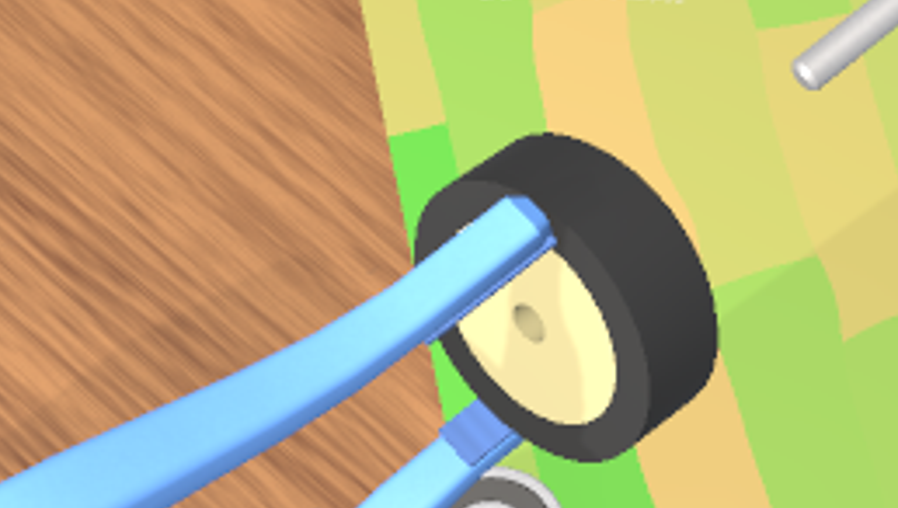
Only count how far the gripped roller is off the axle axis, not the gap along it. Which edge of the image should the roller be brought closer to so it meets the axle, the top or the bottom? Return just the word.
top
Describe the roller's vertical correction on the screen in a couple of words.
Move it up
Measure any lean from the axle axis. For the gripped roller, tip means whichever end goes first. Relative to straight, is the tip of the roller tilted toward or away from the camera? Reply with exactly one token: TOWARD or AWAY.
AWAY
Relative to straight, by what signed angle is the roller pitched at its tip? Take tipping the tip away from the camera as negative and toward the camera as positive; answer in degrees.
-23°
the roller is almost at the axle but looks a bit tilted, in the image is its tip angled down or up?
its tip is angled down.
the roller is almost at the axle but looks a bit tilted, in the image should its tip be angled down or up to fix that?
its tip should be angled up.
